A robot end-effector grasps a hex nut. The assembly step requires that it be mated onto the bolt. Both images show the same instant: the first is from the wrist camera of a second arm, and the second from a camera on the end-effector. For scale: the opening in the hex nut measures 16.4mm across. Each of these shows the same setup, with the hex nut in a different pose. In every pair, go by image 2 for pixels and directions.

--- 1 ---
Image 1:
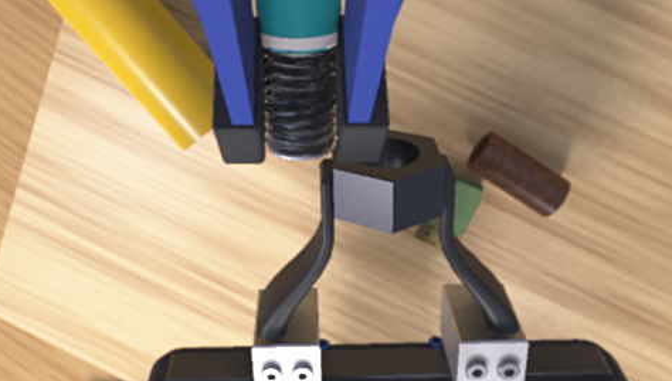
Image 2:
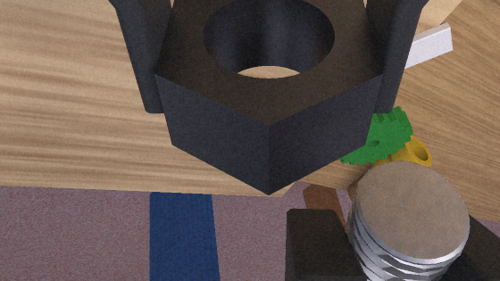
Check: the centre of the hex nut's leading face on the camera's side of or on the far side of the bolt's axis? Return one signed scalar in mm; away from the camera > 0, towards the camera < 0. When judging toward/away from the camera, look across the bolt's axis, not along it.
5.2
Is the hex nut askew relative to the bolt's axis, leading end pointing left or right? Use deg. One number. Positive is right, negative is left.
1

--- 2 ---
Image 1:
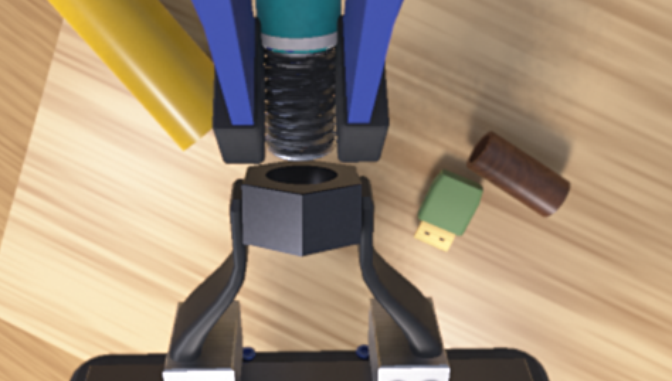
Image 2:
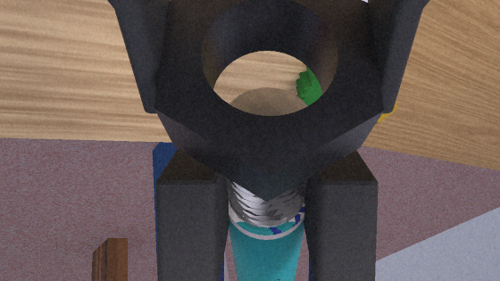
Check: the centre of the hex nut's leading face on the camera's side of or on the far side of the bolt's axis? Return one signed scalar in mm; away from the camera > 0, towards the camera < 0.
-0.1
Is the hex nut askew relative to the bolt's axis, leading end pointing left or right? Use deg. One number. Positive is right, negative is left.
-1

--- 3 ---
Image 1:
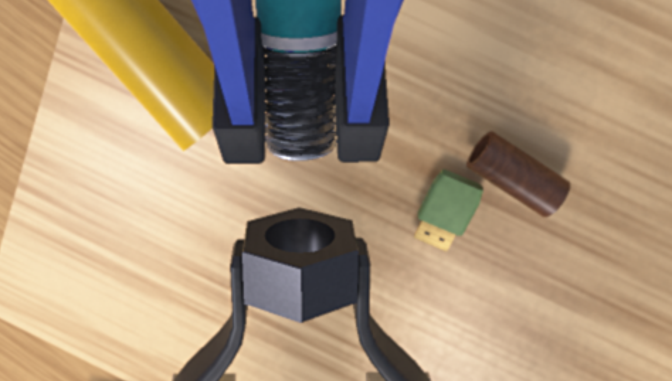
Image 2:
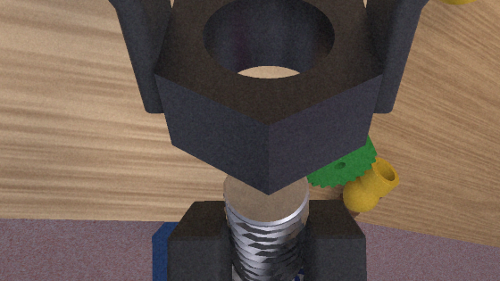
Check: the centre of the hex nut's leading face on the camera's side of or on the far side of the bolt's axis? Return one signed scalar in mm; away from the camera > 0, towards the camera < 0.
-1.7
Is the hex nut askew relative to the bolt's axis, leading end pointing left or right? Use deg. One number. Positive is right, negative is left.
0

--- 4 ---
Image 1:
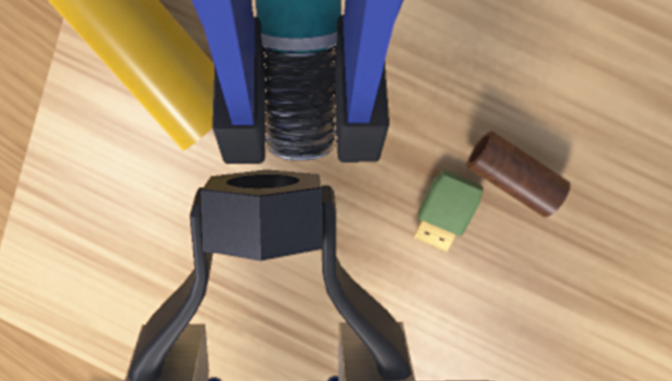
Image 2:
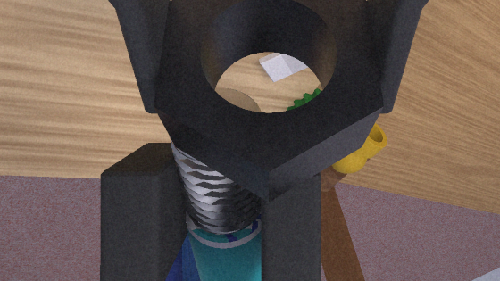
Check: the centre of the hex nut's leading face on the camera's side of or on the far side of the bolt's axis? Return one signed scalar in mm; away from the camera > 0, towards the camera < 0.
-3.0
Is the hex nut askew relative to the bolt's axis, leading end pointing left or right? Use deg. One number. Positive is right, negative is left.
2

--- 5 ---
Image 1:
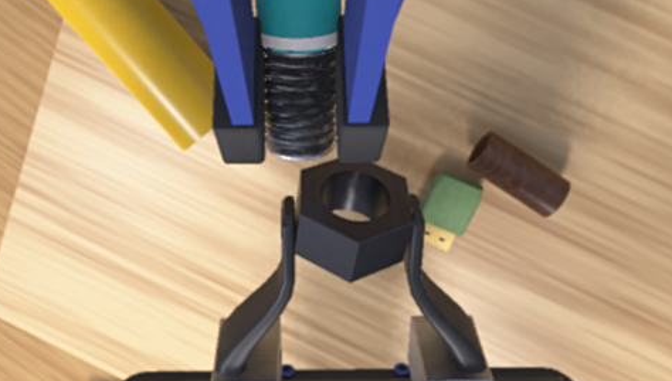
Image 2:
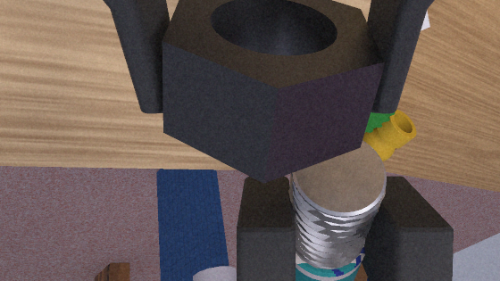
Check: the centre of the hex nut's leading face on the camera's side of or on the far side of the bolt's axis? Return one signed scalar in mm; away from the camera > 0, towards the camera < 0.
0.5
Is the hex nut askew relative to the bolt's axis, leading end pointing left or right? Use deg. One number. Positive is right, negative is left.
-4
